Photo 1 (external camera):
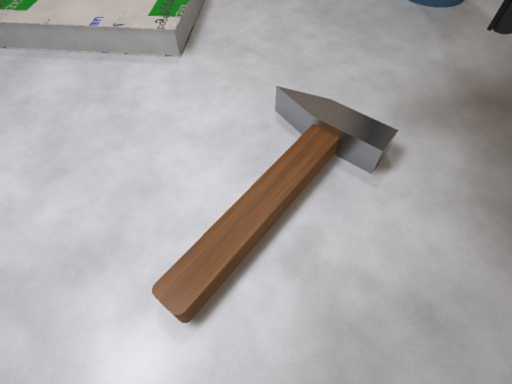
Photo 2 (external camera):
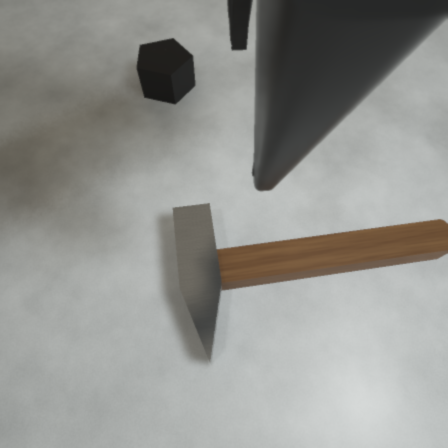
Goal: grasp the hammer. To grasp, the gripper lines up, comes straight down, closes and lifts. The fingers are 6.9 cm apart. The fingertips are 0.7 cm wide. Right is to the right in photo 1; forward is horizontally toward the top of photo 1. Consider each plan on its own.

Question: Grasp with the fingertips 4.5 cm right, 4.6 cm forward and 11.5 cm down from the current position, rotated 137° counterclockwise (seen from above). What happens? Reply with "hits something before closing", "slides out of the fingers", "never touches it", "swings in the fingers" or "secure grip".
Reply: never touches it

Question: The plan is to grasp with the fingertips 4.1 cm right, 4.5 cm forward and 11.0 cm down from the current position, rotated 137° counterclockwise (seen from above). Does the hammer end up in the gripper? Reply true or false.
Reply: false

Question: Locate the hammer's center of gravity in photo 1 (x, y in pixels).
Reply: [330, 135]
